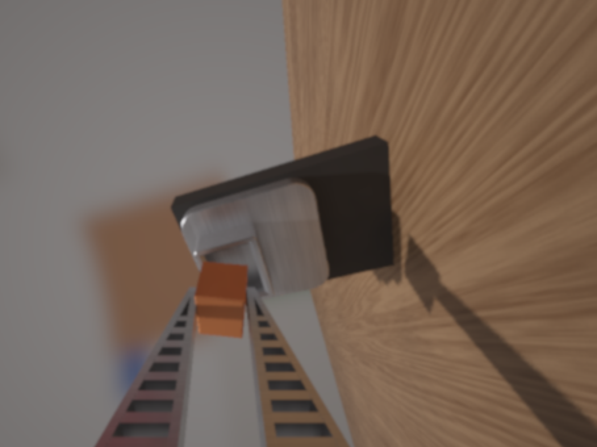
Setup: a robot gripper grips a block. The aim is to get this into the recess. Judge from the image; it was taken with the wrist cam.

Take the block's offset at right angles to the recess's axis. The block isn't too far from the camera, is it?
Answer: No, it isn't.
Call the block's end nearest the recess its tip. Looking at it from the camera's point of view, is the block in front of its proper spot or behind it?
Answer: front
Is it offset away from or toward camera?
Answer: Toward
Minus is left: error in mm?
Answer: -5 mm
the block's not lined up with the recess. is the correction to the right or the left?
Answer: to the right
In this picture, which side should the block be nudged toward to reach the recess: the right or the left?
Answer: It should be nudged toward the right.
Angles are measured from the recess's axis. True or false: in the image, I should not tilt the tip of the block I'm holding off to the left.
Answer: False
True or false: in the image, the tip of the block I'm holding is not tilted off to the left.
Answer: True
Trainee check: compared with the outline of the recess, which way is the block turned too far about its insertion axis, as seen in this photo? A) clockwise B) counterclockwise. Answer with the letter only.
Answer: A
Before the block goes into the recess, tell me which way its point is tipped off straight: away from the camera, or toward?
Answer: Toward
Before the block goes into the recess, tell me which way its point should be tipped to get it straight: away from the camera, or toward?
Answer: Away
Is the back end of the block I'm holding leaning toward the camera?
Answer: No.
